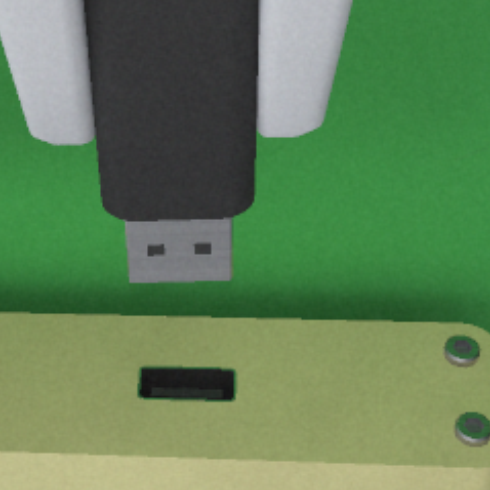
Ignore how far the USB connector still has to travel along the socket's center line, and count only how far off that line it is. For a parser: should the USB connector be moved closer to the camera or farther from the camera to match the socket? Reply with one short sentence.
It should be moved farther from the camera.
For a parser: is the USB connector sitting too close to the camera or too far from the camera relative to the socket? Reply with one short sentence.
It is too close to the camera.
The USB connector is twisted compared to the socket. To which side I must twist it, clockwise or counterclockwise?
Clockwise
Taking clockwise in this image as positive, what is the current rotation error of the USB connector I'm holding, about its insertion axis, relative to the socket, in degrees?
-4°
